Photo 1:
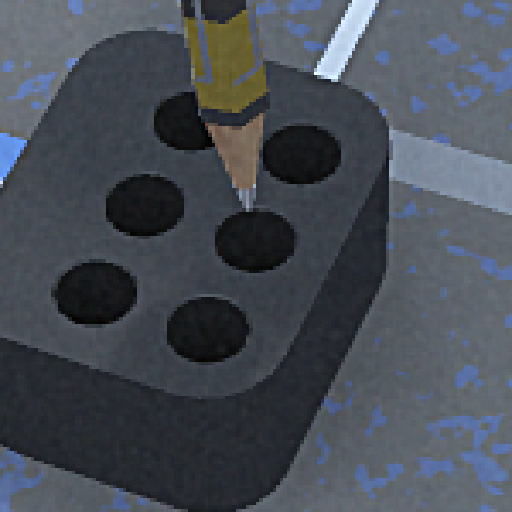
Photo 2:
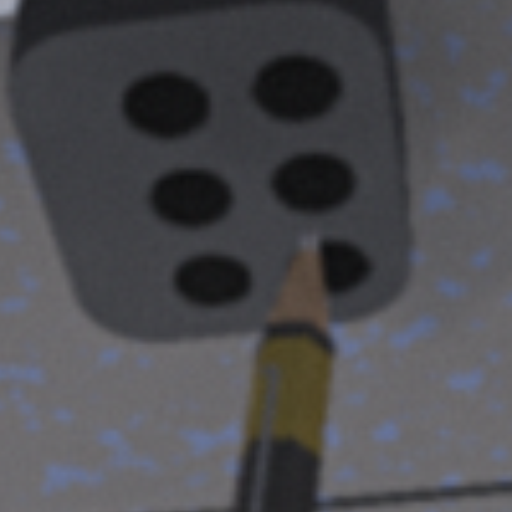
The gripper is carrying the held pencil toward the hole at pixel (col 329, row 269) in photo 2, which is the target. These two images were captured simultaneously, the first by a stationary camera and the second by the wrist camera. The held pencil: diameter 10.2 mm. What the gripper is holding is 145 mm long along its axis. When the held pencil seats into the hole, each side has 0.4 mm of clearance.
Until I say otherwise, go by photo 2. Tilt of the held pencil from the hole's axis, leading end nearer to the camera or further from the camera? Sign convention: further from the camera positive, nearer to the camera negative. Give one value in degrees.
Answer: 1
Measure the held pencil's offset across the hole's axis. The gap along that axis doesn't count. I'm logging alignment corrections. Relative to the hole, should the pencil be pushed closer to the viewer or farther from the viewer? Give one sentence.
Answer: It should be pushed farther from the viewer.
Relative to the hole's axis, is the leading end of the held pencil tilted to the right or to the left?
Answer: Right
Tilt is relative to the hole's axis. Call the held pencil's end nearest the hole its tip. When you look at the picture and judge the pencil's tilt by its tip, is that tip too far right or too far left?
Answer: The tip is too far right.
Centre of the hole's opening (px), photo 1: [207, 327]
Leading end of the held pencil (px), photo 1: [248, 207]
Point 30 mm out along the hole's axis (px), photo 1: [199, 182]
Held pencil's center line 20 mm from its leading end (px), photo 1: [232, 100]
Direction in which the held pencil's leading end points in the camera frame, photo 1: [0.11, 0.62, 0.78]
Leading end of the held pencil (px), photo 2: [311, 229]
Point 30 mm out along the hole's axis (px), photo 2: [334, 442]
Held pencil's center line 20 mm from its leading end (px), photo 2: [295, 346]
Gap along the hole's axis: 7.2 mm
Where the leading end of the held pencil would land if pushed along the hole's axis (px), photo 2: [310, 189]
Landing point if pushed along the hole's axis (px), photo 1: [249, 241]
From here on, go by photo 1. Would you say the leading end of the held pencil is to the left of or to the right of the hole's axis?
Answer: Right
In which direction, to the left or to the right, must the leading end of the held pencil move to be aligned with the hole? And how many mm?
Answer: 6.1 mm left
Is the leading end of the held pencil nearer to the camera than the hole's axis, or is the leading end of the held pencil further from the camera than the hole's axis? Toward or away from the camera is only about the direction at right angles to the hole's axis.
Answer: Further
